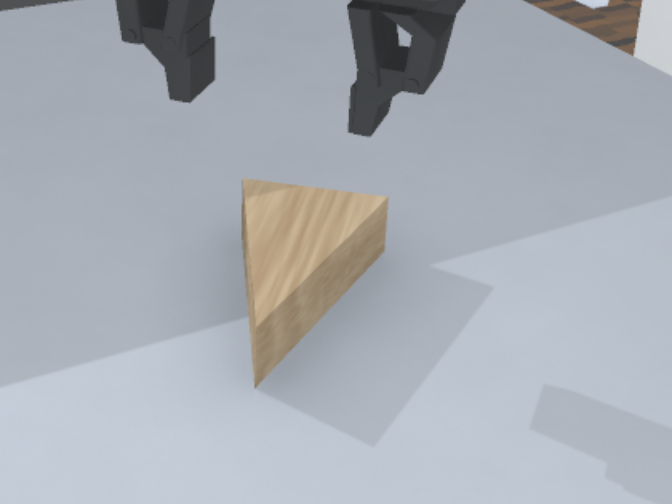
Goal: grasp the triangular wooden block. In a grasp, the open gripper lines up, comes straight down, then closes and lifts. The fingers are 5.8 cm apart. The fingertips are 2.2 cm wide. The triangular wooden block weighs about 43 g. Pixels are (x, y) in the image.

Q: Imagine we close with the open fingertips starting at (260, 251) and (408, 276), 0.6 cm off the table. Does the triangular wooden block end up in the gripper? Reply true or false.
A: false
